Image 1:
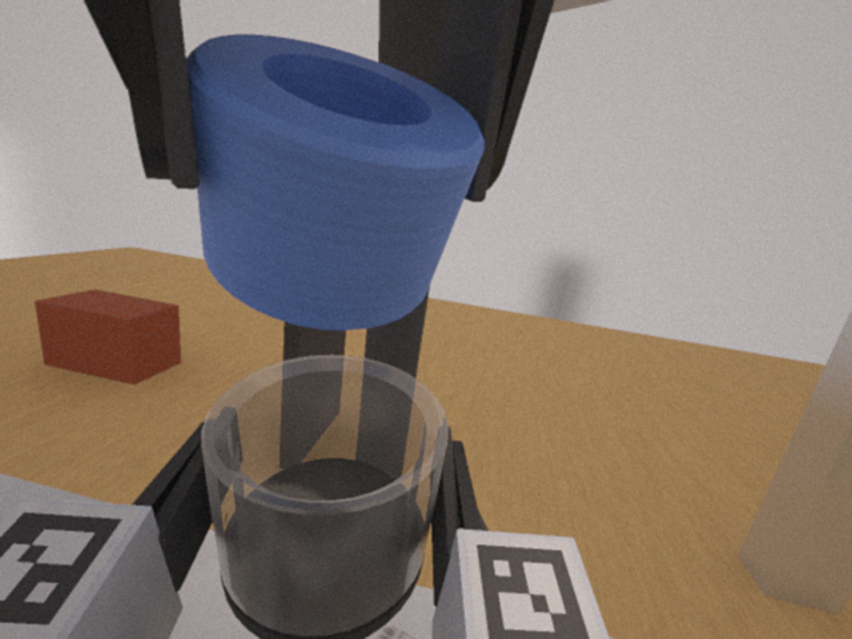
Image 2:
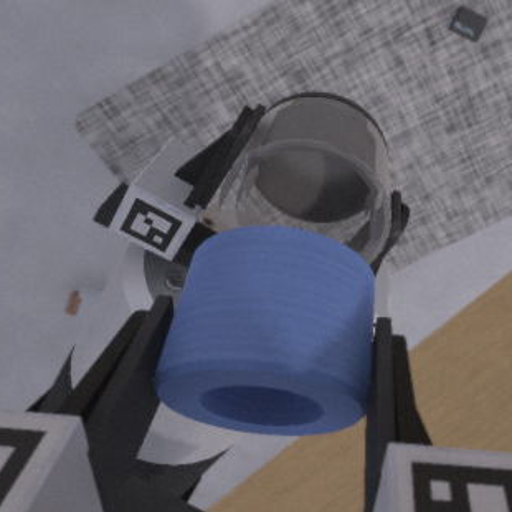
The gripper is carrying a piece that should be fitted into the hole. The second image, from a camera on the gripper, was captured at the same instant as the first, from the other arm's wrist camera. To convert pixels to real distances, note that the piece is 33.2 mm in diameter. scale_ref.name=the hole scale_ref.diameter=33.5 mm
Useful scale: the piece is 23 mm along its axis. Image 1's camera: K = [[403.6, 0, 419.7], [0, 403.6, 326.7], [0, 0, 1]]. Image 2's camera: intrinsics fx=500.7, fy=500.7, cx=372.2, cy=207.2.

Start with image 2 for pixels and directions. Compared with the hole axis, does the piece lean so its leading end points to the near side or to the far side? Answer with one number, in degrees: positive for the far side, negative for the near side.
-20
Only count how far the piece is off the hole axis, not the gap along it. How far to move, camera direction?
4.2 mm away from the camera.
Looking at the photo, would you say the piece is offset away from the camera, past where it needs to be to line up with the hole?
No
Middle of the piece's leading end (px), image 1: [326, 250]
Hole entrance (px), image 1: [333, 413]
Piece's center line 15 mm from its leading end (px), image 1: [341, 154]
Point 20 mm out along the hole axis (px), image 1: [336, 308]
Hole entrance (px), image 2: [305, 219]
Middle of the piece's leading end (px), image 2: [285, 279]
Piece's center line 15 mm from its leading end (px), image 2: [271, 358]
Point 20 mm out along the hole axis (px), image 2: [293, 272]
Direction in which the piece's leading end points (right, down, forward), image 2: [0.05, -0.78, 0.63]
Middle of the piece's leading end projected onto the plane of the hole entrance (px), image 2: [303, 203]
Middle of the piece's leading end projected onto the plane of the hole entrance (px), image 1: [322, 399]
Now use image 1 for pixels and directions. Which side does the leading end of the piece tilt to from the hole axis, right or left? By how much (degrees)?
6° left
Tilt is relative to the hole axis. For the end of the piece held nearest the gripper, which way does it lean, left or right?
right
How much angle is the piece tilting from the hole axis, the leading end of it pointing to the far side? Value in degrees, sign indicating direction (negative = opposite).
19
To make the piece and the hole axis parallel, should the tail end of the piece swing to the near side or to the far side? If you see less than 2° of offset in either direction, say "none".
Far side
